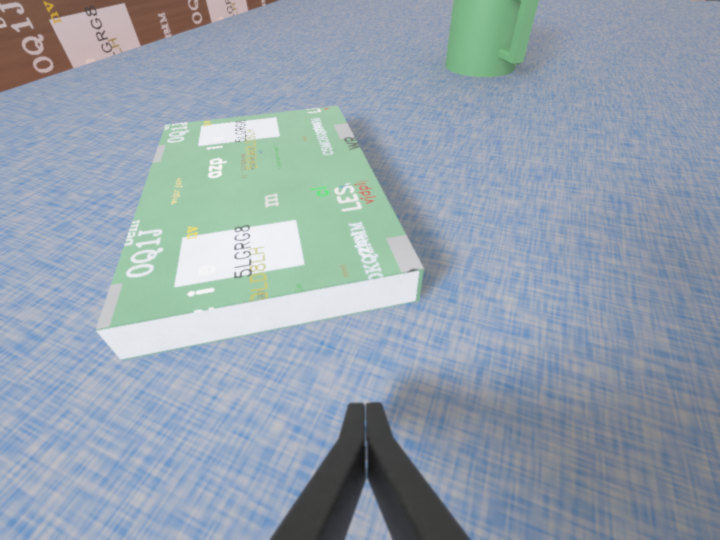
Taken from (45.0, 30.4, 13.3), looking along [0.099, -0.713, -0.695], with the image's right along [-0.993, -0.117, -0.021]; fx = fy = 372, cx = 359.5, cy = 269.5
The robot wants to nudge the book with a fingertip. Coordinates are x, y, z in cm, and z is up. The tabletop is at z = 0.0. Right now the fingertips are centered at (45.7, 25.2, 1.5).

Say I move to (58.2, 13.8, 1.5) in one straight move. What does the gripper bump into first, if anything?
The book

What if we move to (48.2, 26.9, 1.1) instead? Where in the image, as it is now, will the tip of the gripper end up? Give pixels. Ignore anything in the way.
(275, 471)

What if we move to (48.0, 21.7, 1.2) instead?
(317, 333)
